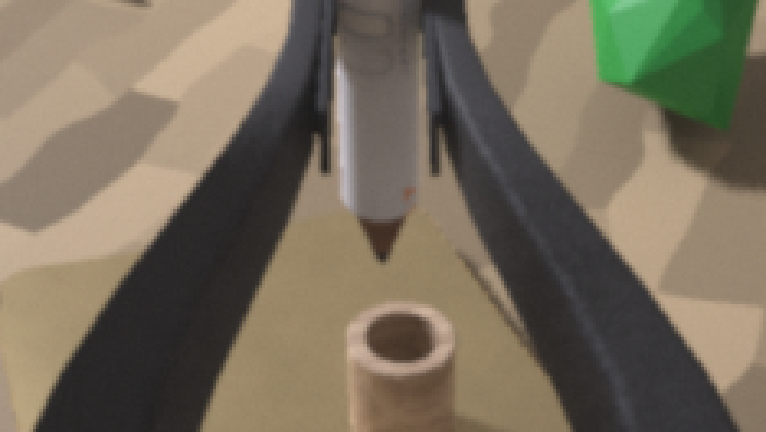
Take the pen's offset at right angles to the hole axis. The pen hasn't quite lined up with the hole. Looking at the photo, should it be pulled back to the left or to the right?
It should be pulled back to the right.
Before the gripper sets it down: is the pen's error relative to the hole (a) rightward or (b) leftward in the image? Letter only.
b
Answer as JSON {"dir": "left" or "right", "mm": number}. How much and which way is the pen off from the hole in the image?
{"dir": "left", "mm": 3}
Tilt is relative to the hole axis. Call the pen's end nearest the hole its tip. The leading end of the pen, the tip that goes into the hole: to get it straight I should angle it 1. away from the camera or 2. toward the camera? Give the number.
2
